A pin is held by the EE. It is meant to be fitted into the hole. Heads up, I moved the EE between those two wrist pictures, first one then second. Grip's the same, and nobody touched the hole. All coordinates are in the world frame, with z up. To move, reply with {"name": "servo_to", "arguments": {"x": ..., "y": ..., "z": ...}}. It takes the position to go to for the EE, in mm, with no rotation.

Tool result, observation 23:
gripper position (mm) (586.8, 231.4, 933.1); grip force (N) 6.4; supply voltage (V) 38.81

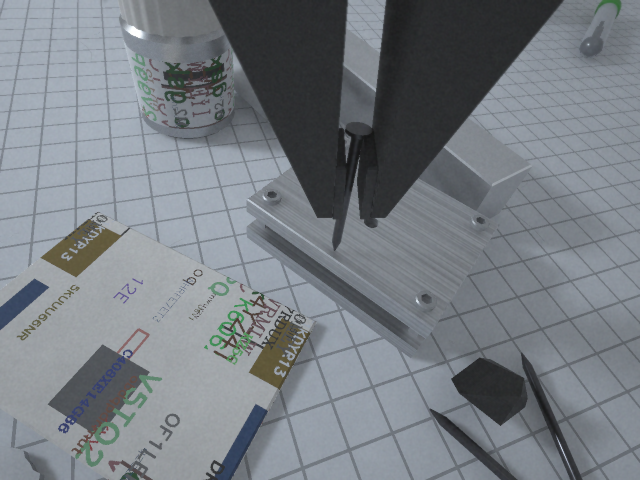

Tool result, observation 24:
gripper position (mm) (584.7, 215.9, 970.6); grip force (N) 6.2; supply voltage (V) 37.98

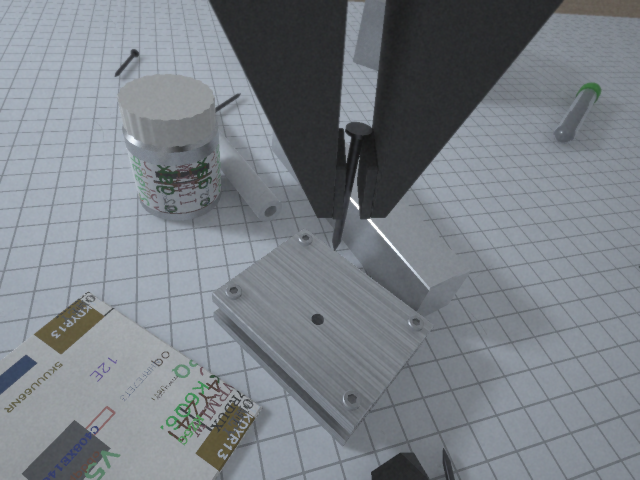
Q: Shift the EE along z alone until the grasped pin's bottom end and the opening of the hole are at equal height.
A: {"name": "servo_to", "arguments": {"x": 584.7, "y": 215.9, "z": 933.0}}

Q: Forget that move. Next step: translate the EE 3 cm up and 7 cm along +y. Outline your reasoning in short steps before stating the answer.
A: Now at (584.7, 215.9, 970.6)
Move by (0.0, 70.0, 30.0)
x: 584.7 + 0.0 = 584.7
y: 215.9 + 70.0 = 285.9
z: 970.6 + 30.0 = 1000.6
Answer: {"name": "servo_to", "arguments": {"x": 584.7, "y": 285.9, "z": 1000.6}}

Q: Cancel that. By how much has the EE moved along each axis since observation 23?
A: (-2.1, -15.5, 37.5)
